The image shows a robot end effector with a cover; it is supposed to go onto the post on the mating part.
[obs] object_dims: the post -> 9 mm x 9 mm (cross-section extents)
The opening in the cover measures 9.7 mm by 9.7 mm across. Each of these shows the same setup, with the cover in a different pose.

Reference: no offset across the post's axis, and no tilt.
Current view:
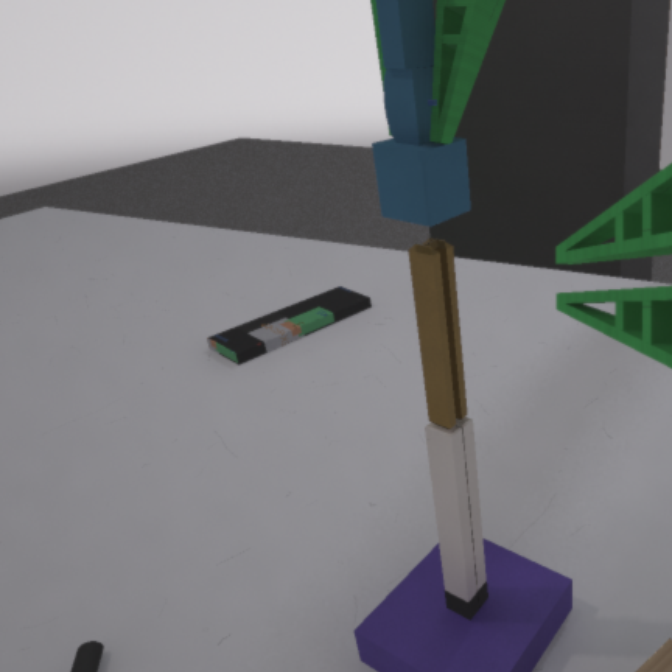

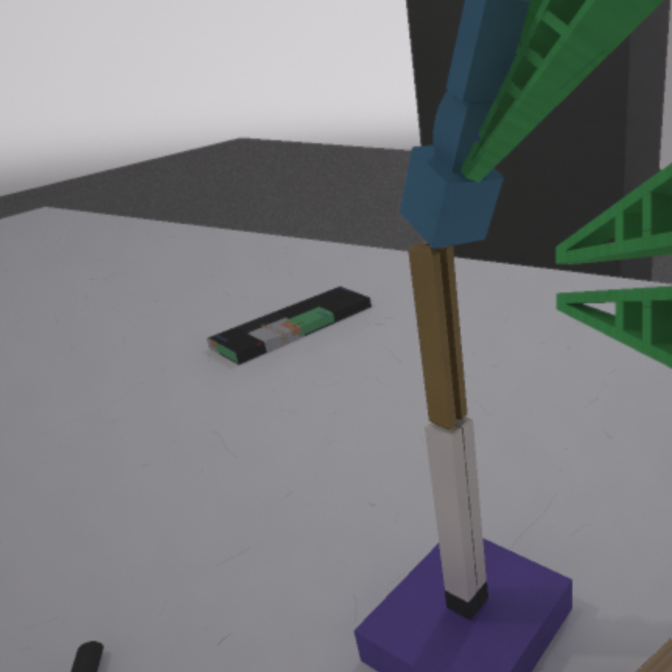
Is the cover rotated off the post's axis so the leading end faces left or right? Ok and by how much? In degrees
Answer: 15.7° left

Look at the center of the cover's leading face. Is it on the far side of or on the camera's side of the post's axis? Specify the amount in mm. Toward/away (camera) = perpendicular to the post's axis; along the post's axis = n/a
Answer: 3 mm to the camera's side

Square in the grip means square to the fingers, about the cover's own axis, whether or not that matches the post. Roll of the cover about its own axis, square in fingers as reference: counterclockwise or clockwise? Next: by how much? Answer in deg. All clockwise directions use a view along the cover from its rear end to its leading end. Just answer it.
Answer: 10.7° counterclockwise
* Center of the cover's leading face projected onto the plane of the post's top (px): [444, 245]

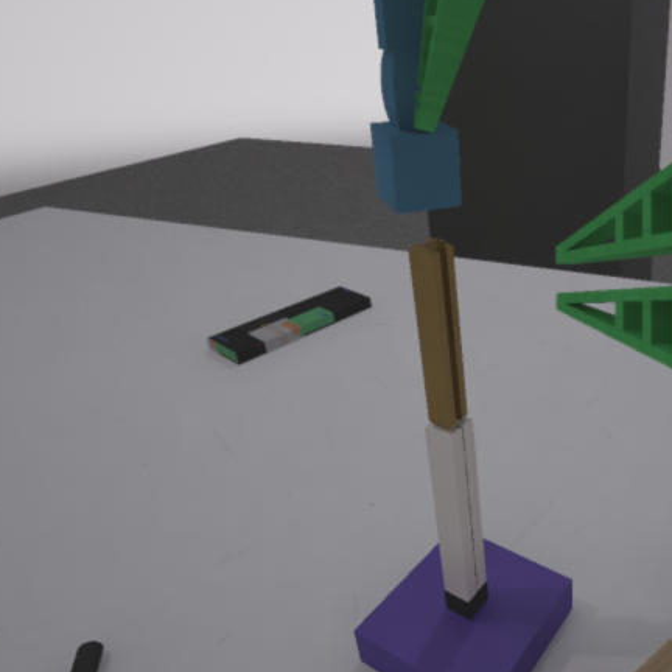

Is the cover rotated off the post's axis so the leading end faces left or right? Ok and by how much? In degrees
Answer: 1.6° left

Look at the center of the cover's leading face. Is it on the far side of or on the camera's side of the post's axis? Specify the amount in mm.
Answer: 2 mm to the camera's side

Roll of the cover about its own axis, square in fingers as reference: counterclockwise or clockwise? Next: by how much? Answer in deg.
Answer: 0.0°
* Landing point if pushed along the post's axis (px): [424, 244]

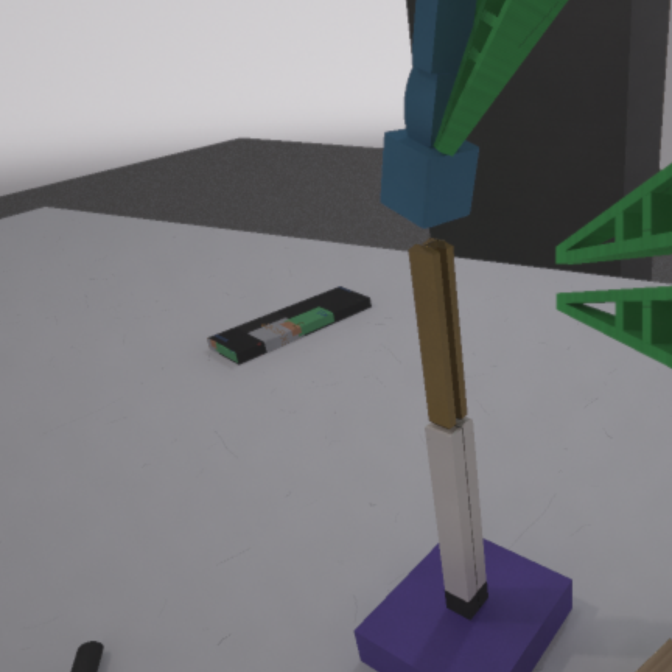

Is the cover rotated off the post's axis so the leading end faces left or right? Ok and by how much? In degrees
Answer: 10.4° left

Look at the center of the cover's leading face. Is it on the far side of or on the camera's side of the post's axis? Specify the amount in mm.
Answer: 0 mm

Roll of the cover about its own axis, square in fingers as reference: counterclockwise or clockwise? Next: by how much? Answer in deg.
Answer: 23.1° counterclockwise
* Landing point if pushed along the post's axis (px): [429, 242]
